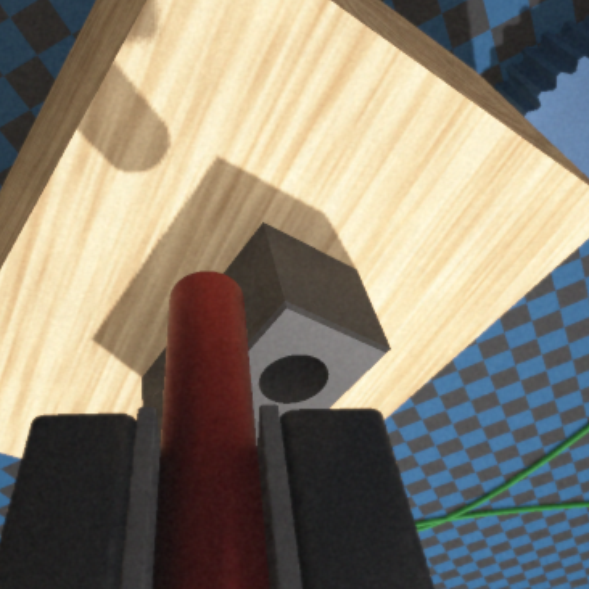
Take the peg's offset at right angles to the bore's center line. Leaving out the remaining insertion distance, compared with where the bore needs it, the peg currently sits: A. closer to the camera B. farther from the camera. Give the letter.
A
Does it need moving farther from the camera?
Yes.
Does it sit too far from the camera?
No.
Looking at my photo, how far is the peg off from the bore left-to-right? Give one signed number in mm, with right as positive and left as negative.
-12.6 mm
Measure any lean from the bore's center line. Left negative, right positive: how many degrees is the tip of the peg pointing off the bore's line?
4°
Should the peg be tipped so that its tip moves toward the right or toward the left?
Its tip should move toward the left.
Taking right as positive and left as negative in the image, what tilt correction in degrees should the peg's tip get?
-4°
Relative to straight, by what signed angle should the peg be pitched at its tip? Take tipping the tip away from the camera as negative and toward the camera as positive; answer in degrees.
+4°
